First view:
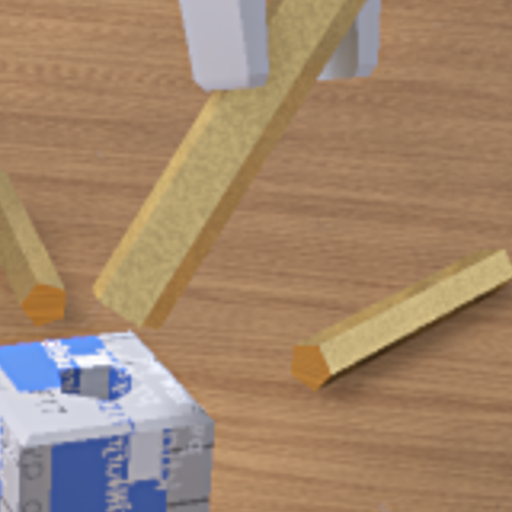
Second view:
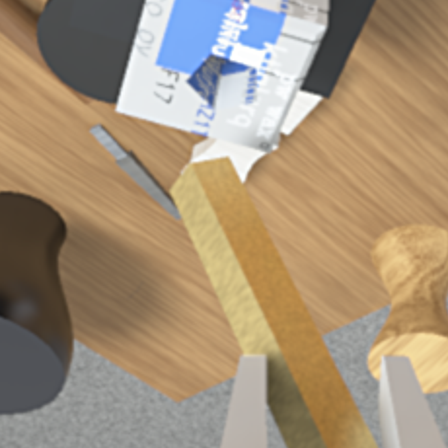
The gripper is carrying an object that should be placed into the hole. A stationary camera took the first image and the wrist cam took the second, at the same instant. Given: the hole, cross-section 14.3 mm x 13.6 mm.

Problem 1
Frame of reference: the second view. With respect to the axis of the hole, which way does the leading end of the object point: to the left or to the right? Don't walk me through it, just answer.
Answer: Left
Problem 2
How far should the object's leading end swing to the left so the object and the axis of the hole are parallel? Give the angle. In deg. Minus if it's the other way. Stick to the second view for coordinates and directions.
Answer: -30.4
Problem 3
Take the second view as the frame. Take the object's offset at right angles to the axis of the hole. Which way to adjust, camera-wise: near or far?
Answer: Near.
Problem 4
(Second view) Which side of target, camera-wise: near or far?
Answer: Far.
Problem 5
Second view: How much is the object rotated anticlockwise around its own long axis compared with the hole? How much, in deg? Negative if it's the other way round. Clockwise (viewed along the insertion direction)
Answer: 1.2
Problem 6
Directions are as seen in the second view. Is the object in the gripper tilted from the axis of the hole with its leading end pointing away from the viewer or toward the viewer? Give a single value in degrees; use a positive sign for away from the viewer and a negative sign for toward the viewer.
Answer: -5.1
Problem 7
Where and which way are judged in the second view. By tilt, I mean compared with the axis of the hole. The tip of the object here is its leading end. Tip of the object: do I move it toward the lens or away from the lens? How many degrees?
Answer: Away from the lens, 5.1°
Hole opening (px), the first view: [97, 382]
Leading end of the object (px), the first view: [124, 309]
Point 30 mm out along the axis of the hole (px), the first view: [105, 209]
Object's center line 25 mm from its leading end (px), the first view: [209, 173]
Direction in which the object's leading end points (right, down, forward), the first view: [-0.51, 0.83, 0.22]
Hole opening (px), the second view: [224, 83]
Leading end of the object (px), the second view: [203, 177]
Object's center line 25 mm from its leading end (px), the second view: [258, 292]
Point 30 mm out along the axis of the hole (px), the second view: [203, 202]
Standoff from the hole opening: 16.5 mm
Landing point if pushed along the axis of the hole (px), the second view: [214, 115]
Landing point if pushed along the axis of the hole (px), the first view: [119, 404]
